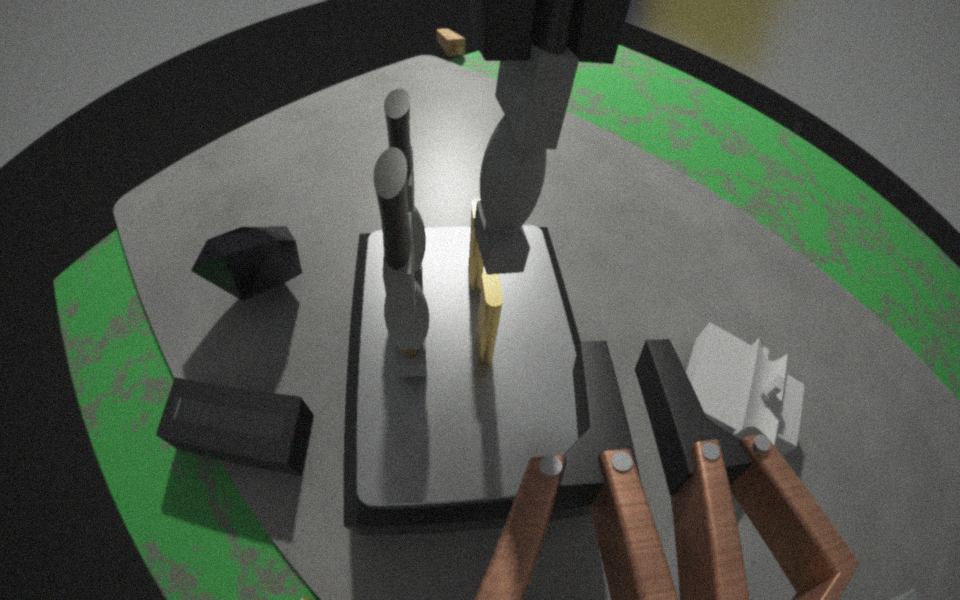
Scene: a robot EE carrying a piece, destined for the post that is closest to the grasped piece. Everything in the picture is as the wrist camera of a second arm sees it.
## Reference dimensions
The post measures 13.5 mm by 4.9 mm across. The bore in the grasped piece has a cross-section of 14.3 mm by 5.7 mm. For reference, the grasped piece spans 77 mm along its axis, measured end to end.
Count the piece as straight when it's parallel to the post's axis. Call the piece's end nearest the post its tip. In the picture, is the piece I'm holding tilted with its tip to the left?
Yes
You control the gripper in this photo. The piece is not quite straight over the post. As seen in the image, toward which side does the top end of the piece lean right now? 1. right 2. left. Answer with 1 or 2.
1
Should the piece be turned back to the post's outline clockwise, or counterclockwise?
clockwise
